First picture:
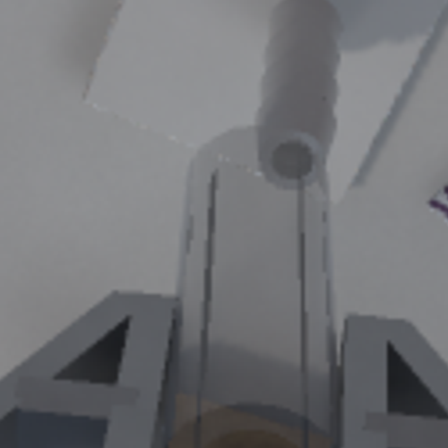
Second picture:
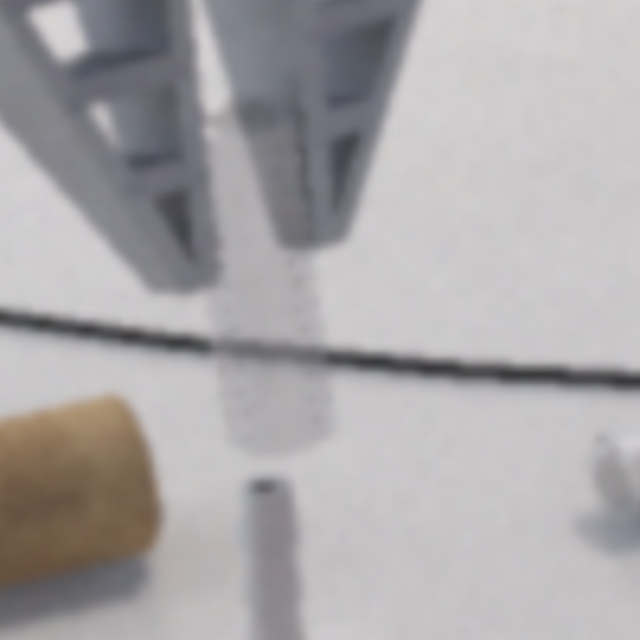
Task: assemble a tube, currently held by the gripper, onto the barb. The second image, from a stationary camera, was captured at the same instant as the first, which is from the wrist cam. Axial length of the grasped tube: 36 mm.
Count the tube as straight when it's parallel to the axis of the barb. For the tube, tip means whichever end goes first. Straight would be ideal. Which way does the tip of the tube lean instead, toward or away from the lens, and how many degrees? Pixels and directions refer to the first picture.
Toward the lens, 3°
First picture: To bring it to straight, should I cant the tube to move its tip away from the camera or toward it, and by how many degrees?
Tip away from the camera, 3°
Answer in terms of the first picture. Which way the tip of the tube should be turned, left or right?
It should be turned to the right.
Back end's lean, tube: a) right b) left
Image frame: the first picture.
a
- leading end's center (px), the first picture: (256, 187)
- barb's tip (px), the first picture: (292, 160)
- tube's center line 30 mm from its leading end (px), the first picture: (252, 415)
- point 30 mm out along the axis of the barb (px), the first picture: (273, 355)
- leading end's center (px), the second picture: (282, 434)
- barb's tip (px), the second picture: (265, 485)
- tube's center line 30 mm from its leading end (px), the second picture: (244, 174)
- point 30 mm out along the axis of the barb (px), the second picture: (248, 228)
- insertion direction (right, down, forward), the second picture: [0.04, 0.84, 0.54]
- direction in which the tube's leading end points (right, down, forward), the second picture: [0.11, 0.84, 0.53]
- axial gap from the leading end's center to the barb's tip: 5 mm
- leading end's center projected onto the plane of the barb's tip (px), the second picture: (285, 478)
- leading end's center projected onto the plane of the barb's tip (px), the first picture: (260, 158)
